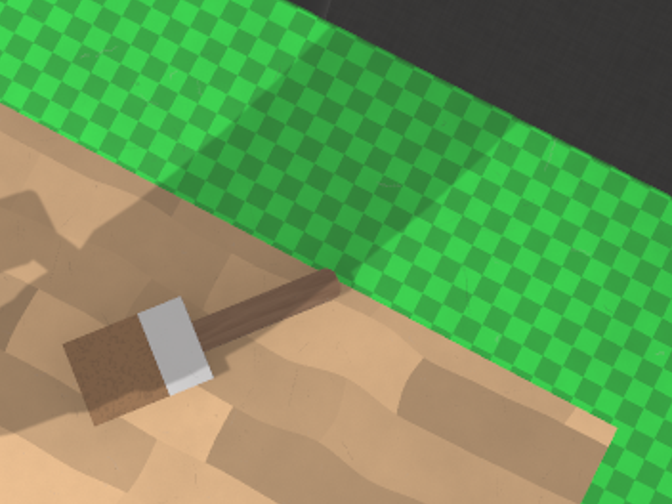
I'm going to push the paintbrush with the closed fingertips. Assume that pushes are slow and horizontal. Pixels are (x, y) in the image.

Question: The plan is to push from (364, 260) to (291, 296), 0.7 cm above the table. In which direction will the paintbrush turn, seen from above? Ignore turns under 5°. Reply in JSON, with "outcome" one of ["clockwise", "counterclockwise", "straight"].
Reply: {"outcome": "straight"}
